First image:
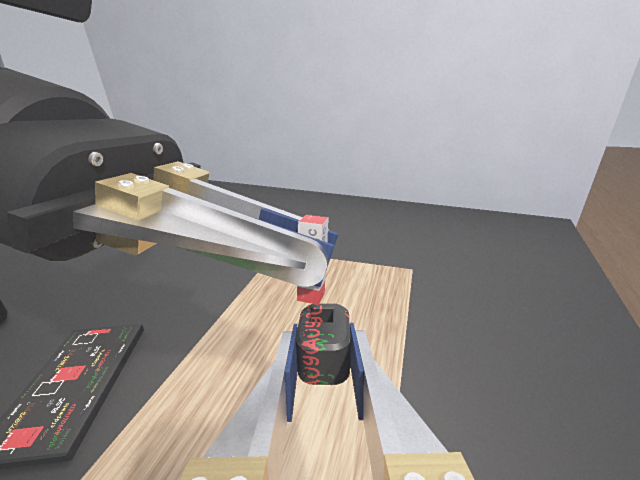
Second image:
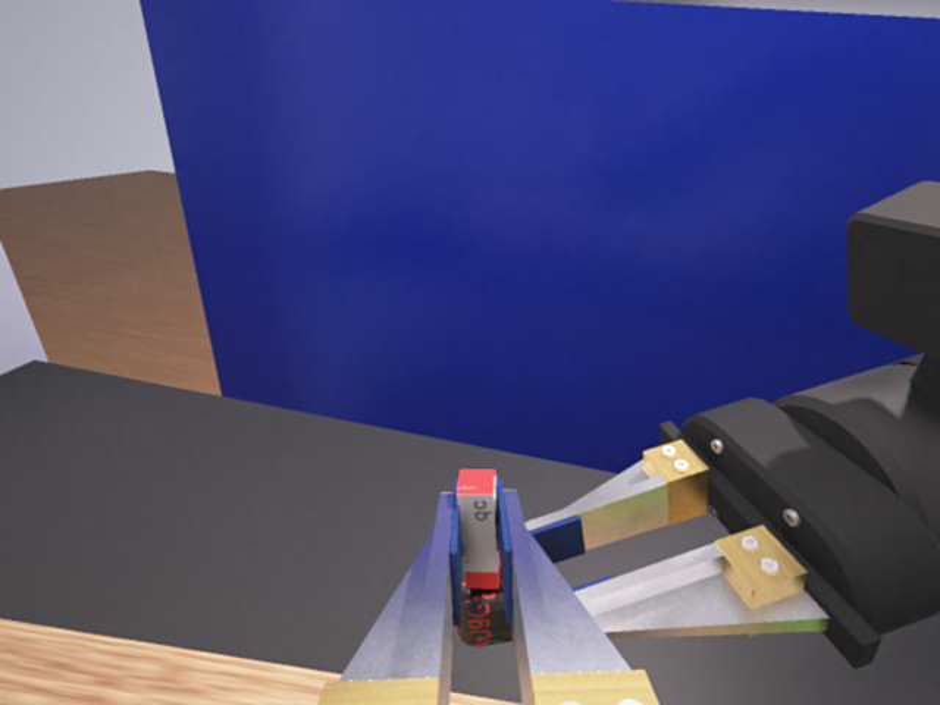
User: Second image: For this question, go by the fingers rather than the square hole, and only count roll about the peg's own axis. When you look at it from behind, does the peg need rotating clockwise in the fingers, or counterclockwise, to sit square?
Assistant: counterclockwise
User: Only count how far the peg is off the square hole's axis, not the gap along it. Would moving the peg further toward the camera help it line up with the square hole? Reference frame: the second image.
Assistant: No
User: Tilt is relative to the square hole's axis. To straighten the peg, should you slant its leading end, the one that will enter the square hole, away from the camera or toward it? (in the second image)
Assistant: away
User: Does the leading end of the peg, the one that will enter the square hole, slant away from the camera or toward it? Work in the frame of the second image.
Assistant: toward
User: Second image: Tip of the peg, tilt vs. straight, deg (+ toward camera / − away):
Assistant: 4°
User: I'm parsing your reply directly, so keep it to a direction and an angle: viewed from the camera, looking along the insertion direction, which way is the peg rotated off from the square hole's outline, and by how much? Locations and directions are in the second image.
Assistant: clockwise 13°
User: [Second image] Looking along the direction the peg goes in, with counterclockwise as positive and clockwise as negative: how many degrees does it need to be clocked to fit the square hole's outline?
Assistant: 13°
